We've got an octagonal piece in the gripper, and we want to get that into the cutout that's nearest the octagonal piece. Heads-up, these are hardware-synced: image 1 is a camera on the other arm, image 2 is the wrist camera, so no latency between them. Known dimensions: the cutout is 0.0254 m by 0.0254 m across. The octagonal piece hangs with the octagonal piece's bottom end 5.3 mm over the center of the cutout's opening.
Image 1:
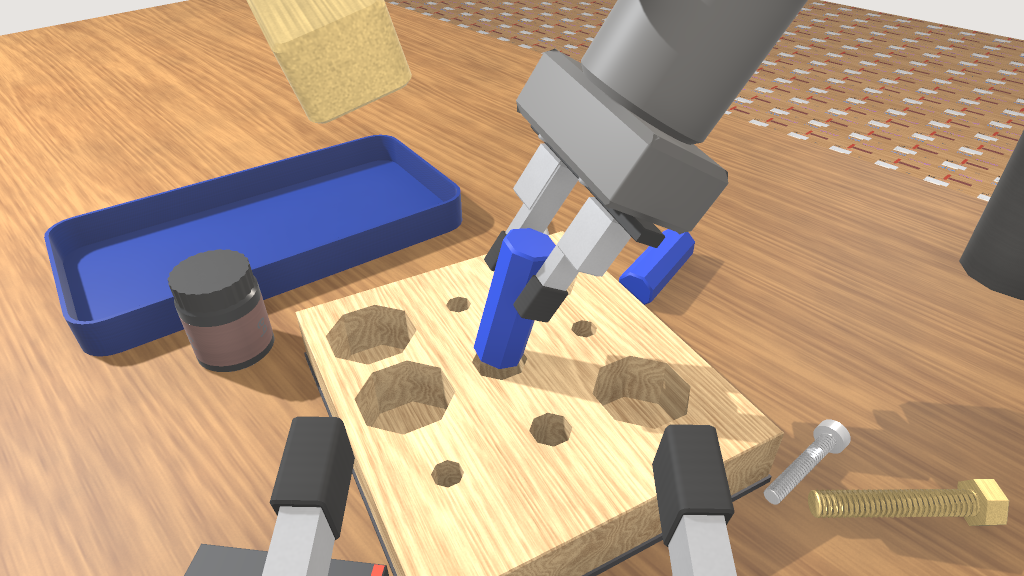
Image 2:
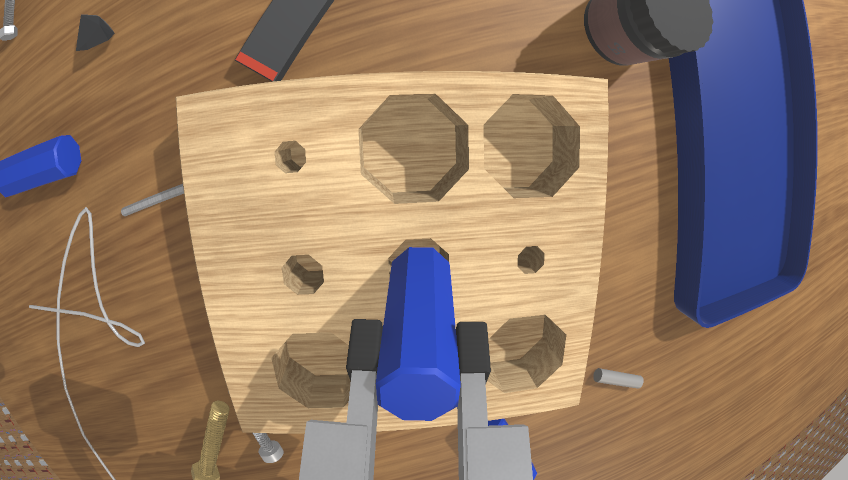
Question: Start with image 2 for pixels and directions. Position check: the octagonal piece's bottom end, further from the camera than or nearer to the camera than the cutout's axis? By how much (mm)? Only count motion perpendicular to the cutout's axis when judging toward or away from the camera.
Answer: Nearer, 0.8 mm

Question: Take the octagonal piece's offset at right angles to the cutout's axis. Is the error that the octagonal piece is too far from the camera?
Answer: No

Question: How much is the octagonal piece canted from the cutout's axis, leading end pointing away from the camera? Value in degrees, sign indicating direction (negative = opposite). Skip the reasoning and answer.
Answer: -11

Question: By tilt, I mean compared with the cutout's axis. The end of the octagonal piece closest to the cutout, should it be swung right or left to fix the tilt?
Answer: It should be swung left.

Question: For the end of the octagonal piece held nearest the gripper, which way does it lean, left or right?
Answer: left
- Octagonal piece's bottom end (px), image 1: [498, 352]
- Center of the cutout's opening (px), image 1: [499, 360]
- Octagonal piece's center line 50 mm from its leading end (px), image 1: [522, 272]
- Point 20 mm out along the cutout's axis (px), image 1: [498, 329]
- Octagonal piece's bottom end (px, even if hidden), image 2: [420, 270]
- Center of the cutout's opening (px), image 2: [419, 268]
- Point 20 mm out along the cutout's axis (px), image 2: [424, 286]
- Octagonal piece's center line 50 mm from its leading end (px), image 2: [418, 358]
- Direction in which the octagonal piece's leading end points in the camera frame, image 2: [0.00, -0.47, 0.88]
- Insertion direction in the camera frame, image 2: [-0.10, -0.27, 0.96]
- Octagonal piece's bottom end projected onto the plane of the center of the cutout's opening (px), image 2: [419, 266]
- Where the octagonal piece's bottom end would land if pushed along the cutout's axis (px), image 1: [498, 360]
